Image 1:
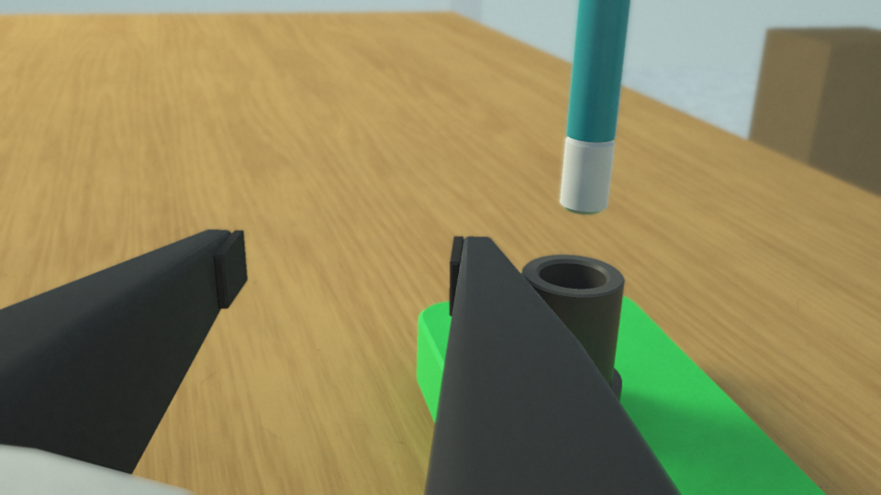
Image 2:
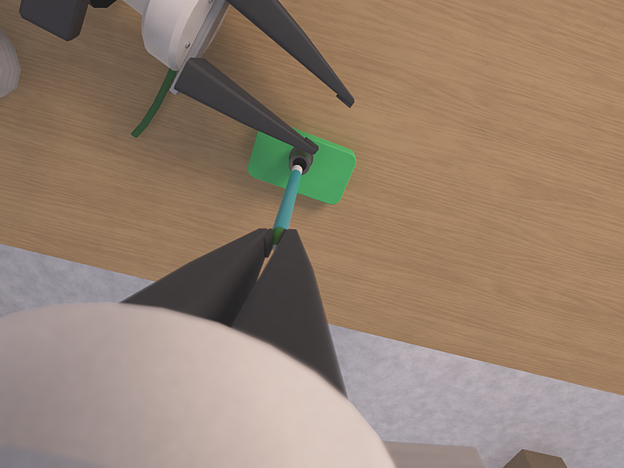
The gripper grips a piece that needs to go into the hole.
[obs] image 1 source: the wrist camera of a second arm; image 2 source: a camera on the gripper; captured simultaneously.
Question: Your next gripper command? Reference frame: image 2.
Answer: It's lined up and straight, so push it straight in.
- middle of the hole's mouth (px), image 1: (573, 273)
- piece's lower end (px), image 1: (583, 208)
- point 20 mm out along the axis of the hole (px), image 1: (583, 172)
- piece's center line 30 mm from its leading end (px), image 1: (600, 43)
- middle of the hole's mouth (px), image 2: (299, 165)
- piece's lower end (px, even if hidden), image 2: (297, 169)
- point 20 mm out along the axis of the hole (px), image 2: (297, 171)
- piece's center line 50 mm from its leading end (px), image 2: (291, 189)
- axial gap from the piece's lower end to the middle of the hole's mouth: 13.3 mm
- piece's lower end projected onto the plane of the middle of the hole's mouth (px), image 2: (298, 165)
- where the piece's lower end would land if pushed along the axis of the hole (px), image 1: (576, 274)
